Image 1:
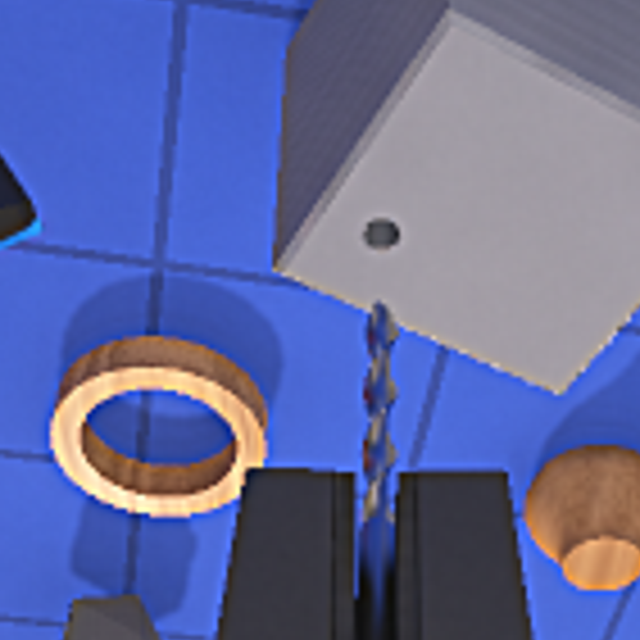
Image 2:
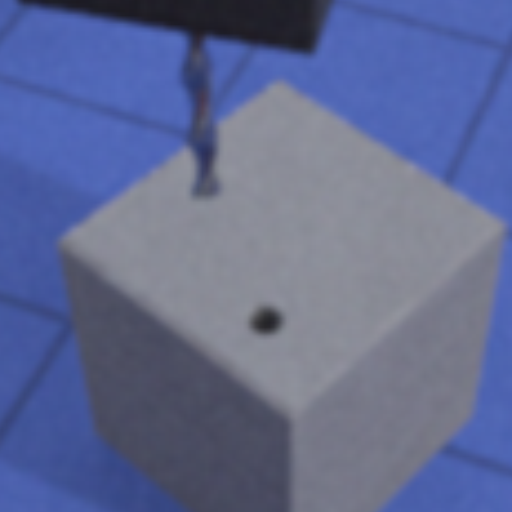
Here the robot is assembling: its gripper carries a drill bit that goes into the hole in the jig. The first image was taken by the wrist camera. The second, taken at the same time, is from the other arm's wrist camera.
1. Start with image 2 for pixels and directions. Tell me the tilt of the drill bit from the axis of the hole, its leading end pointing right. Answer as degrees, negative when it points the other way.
+0.3
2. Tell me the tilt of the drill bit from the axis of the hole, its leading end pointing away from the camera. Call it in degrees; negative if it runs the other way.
+0.7
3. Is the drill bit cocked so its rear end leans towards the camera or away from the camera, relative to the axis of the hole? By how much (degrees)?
0.7° towards
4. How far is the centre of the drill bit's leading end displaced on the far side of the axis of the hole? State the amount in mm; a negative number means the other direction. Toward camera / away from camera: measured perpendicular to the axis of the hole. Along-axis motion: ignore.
+1.8
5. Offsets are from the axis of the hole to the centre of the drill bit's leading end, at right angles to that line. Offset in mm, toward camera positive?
-1.8 mm
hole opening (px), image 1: (381,235)
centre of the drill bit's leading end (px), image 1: (382,313)
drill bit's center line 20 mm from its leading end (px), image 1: (379,470)
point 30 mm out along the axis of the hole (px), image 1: (380,448)
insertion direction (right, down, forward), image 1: [-0.02, -0.79, 0.61]
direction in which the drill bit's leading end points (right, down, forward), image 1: [0.00, -0.79, 0.61]
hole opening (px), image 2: (265,319)
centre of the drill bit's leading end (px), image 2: (205,192)
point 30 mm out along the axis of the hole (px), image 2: (260,115)
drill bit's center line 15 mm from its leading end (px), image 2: (197,79)
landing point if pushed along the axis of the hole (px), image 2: (213,308)
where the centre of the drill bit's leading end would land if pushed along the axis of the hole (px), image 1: (383,189)
